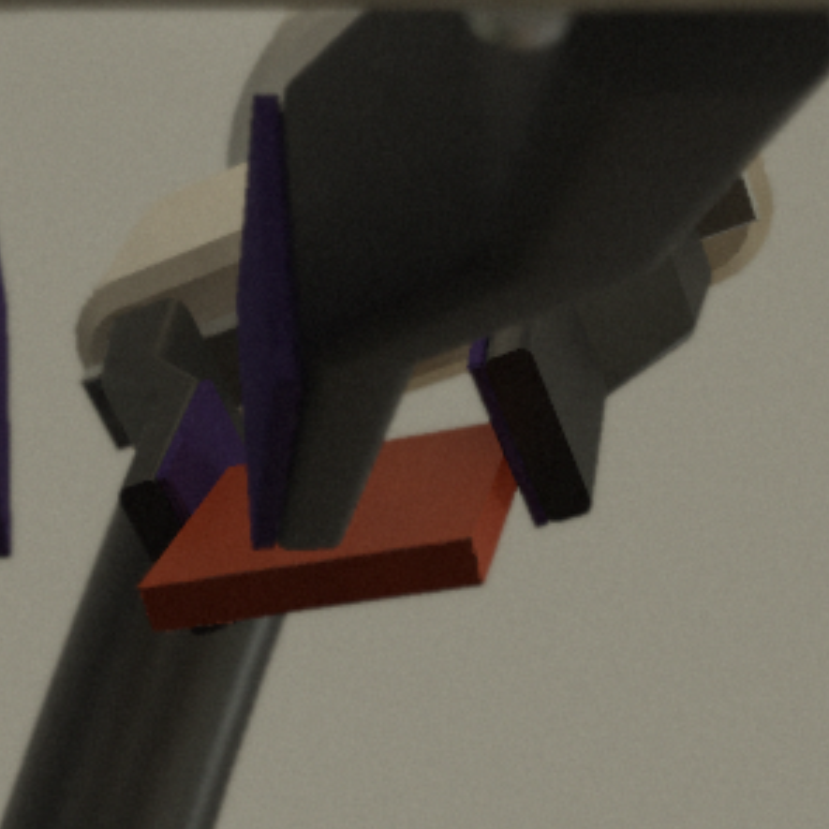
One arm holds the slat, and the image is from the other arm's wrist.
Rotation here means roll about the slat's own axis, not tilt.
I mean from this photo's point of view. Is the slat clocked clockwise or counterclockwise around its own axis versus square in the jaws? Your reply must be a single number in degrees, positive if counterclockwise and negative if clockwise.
-8
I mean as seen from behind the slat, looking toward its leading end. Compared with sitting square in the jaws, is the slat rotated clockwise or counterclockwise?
Counterclockwise
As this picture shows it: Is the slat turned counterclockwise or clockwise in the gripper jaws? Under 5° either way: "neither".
Clockwise
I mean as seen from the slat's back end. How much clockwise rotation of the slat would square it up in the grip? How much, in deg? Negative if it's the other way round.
8
